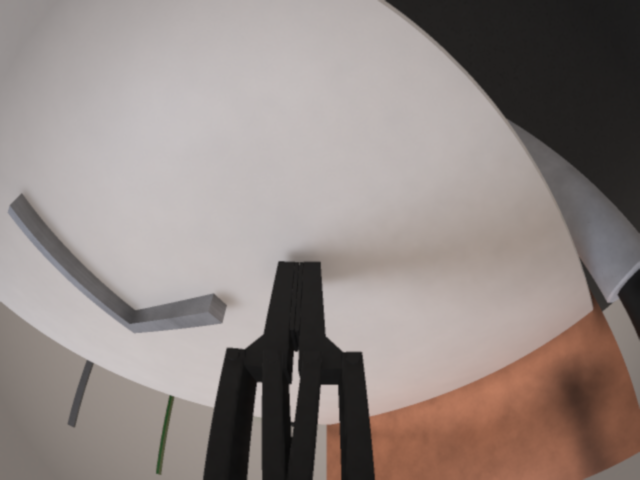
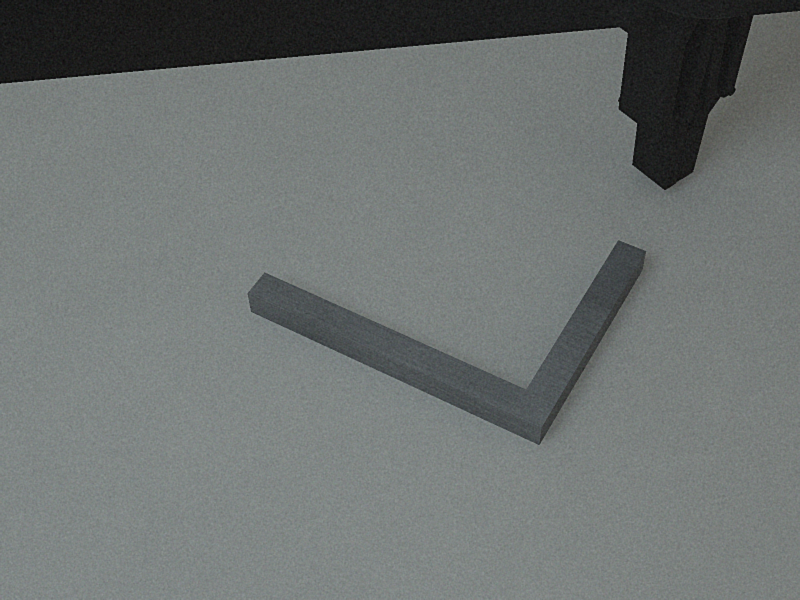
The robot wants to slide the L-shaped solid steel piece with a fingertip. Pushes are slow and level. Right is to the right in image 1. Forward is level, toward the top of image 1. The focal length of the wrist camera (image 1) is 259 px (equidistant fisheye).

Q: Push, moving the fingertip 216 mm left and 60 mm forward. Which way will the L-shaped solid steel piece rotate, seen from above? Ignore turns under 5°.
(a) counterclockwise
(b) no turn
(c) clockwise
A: a
